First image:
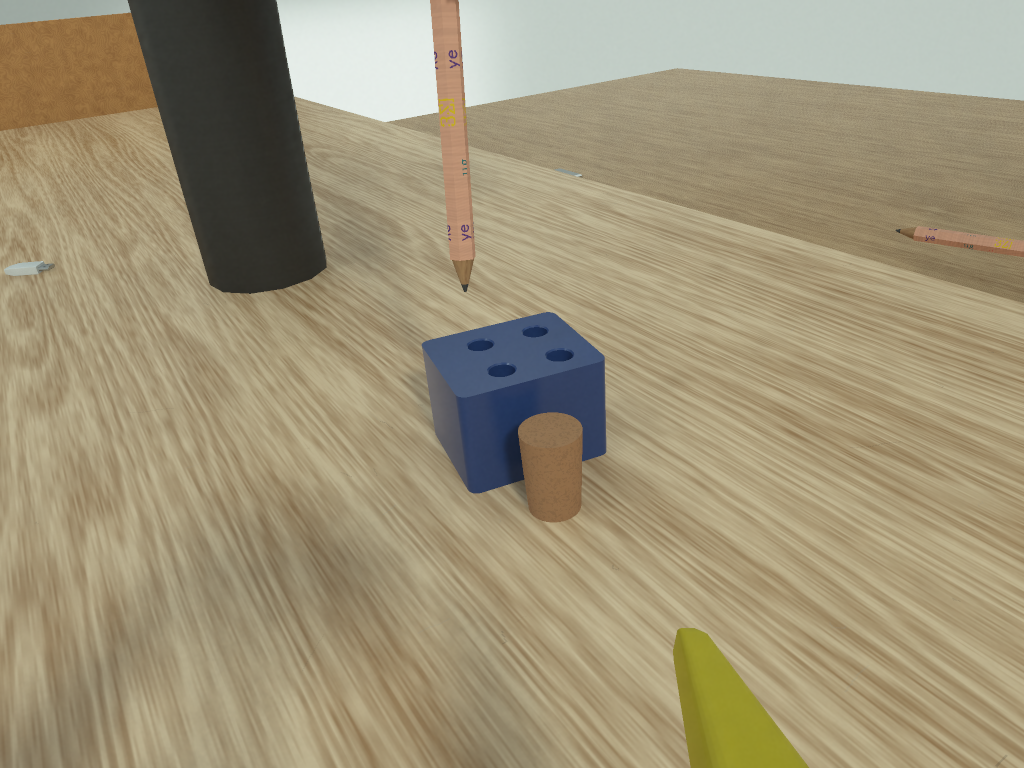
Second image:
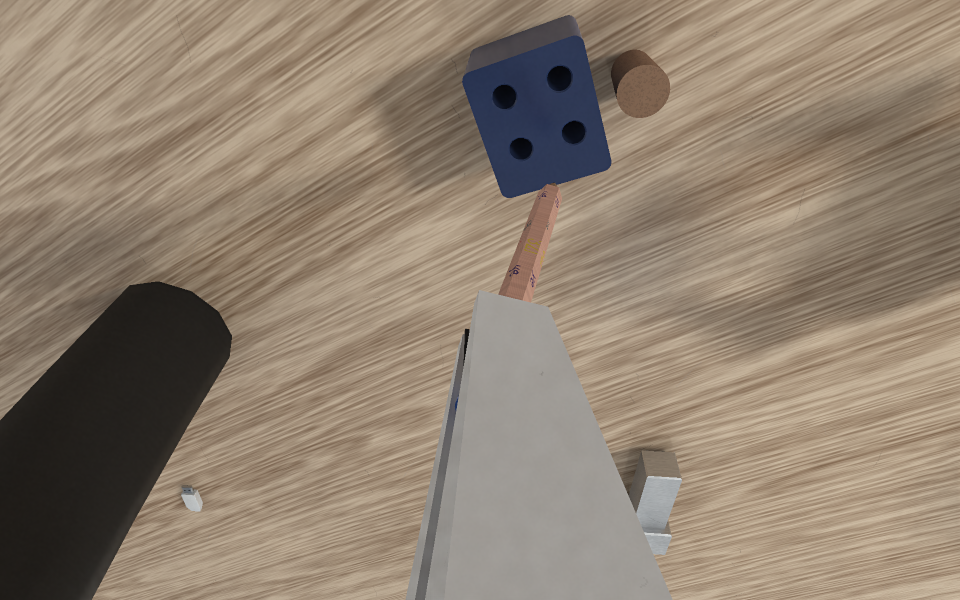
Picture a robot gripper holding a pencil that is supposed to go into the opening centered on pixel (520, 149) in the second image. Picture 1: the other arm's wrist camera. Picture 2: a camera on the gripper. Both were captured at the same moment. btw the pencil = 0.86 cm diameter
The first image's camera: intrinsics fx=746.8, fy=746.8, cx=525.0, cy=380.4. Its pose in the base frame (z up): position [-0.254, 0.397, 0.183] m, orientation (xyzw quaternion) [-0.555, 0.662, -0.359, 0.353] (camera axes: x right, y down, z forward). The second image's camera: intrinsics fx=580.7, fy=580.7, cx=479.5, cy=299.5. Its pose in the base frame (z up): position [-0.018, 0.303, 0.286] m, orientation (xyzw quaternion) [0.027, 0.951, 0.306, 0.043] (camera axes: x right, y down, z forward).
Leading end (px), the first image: (465, 291)
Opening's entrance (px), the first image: (480, 344)
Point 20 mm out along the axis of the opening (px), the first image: (474, 293)
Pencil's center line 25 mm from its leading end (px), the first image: (459, 214)
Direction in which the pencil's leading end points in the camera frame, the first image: [0.04, 0.94, 0.34]
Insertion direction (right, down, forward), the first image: [0.07, 0.87, 0.49]
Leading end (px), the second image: (554, 183)
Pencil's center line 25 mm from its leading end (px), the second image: (544, 212)
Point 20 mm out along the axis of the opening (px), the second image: (520, 169)
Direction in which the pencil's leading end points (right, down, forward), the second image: [0.23, -0.54, 0.81]
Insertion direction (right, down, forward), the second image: [0.06, -0.58, 0.81]
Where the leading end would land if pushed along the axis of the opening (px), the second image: (551, 155)
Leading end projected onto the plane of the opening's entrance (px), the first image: (473, 361)

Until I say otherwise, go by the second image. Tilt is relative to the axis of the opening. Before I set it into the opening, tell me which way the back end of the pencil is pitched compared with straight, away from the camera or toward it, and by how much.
Toward the camera by 3°

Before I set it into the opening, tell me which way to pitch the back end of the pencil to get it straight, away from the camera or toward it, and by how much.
Away from the camera by 3°

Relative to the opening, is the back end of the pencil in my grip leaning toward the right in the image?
No

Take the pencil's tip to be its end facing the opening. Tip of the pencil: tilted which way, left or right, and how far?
10° to the right

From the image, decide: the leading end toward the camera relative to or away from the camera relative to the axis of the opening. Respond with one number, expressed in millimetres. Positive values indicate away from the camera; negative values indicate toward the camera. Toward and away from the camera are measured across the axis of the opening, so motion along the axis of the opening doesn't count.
+3.6

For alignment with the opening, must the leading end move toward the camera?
Yes

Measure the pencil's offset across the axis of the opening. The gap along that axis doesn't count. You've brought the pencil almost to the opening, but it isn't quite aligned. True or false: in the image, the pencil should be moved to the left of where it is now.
True

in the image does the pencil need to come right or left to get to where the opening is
left
